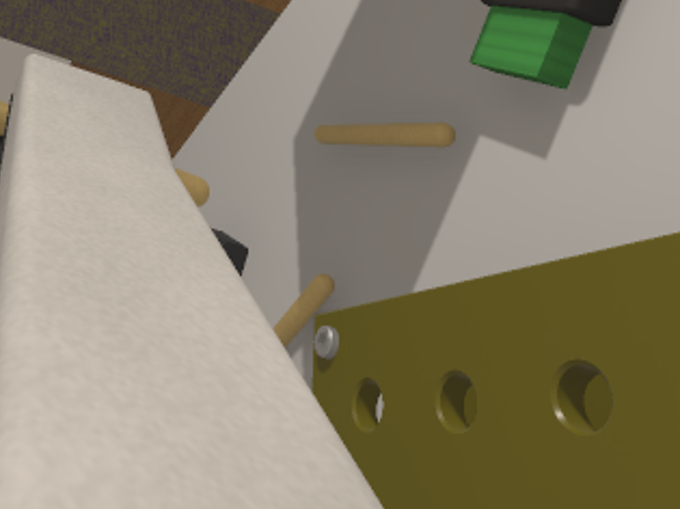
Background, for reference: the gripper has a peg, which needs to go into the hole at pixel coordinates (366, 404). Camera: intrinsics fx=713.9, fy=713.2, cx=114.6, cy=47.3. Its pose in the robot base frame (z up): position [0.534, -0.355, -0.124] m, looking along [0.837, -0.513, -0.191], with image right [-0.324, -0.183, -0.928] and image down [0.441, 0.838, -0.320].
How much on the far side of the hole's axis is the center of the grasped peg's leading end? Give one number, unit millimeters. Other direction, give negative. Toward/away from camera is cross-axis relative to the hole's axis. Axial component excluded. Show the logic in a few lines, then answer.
Tip at (208,197), hole at (366,404)
Gap along the axis ≈ 30.3 mm
Pushed straight in, it lands at (366,246)
Its miss has a component of 26.8 px further from the camera
Scale that way ≈ 3.78 px/mm
Offset = 26.8 / 3.78 = 7.1 mm
=> 7.1

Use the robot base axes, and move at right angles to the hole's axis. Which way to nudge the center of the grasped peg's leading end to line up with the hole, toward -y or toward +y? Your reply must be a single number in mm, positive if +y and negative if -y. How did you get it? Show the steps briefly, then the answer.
Move toward the bottom of the picture ≈ 24.0 mm, along [0.28, 0.96, 0.00]
Move further from the camera ≈ -7.1 mm, along [0.96, -0.28, 0.00]
y: 24.0 × 0.96 + -7.1 × -0.28 = 25.0 mm
=> 25.0

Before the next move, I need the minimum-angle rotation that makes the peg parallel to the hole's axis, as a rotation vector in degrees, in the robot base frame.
[-6, -5, 0]

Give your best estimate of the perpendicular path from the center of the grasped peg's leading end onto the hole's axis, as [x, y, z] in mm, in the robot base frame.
[-0.2, 25.0, 0.0]

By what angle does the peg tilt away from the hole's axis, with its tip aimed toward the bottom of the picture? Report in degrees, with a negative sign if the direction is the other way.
4

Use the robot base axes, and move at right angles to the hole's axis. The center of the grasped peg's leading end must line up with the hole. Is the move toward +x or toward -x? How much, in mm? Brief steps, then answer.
Move toward the bottom of the picture ≈ 24.0 mm, along [0.28, 0.96, 0.00]
Move further from the camera ≈ -7.1 mm, along [0.96, -0.28, 0.00]
x: 24.0 × 0.28 + -7.1 × 0.96 = -0.1 mm
=> -x, 0.1 mm

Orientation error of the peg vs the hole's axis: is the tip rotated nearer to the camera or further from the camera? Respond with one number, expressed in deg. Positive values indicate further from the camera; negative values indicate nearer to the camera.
-6
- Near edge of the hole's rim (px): (380,410)
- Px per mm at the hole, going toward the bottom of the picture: 6.9
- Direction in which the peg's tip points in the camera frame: [0.93, 0.37, 0.07]
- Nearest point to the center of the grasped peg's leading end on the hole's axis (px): (188,358)
